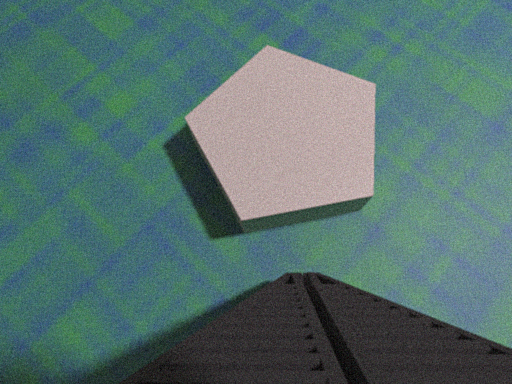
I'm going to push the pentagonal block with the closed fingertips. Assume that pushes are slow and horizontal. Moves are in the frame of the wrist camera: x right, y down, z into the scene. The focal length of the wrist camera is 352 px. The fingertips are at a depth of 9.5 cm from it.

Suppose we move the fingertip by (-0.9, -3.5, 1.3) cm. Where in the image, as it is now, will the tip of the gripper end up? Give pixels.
(267, 171)

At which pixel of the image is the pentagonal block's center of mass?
(286, 139)

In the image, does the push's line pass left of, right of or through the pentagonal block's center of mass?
Left of it

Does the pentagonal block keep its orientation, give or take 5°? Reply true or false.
false

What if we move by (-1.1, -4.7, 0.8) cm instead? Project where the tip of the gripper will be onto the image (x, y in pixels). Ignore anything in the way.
(261, 130)

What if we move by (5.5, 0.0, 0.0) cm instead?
(507, 298)

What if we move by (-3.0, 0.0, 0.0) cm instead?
(190, 298)
